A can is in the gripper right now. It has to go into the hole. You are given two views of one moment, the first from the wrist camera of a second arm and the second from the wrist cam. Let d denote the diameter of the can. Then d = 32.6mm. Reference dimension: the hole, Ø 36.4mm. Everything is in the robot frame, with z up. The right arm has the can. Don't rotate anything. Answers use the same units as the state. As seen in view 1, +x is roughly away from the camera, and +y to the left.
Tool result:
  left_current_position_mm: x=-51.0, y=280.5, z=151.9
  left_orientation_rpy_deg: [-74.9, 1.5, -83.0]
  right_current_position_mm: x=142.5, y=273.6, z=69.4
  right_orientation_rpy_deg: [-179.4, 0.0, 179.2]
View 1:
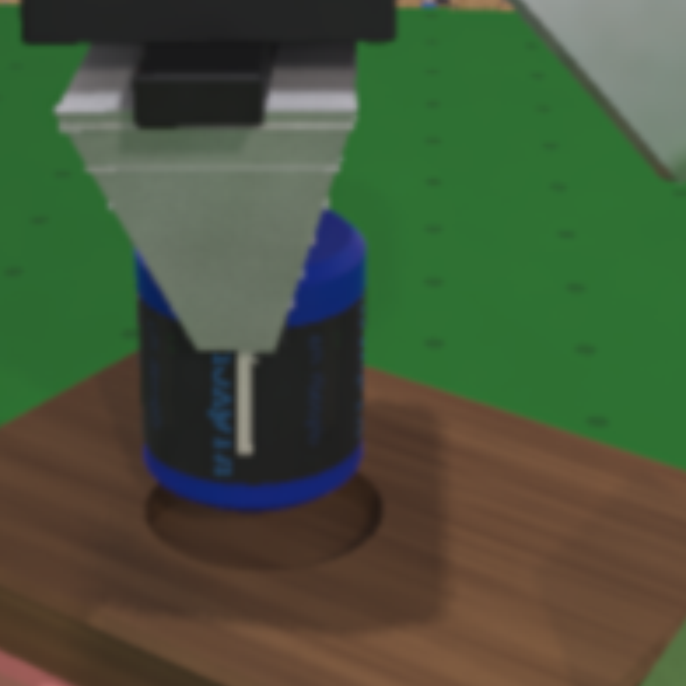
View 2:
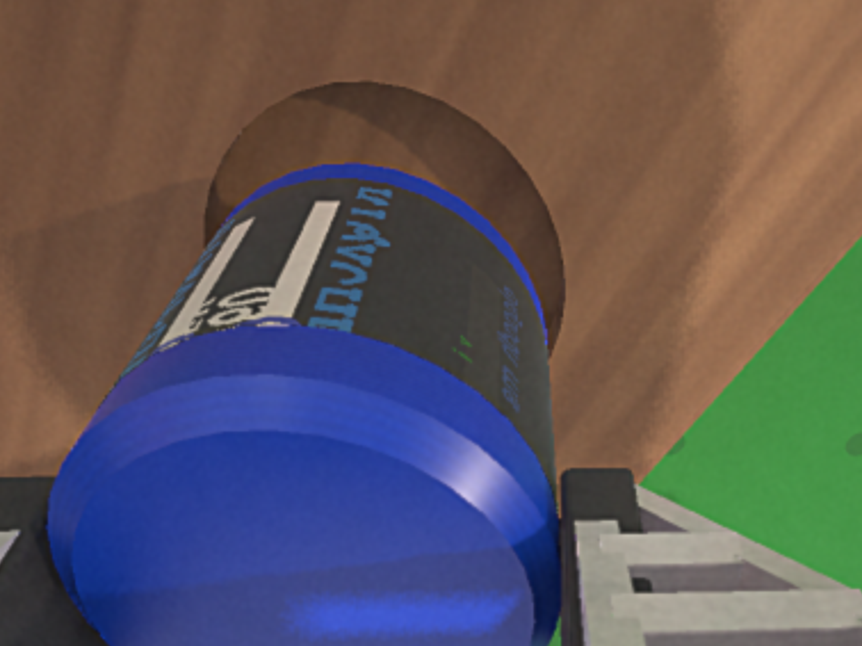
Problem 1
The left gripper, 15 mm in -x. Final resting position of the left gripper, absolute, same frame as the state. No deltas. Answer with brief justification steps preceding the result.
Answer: Now at x=-51.0, y=280.5, z=151.9
Move by x=-15.0, y=0.0, z=0.0
x: -51.0 - 15.0 = -66.0
y: 280.5 + 0.0 = 280.5
z: 151.9 + 0.0 = 151.9
So: x=-66.0, y=280.5, z=151.9
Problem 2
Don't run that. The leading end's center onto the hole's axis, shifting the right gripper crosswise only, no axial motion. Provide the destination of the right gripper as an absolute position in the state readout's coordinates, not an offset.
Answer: x=142.2, y=271.9, z=69.4
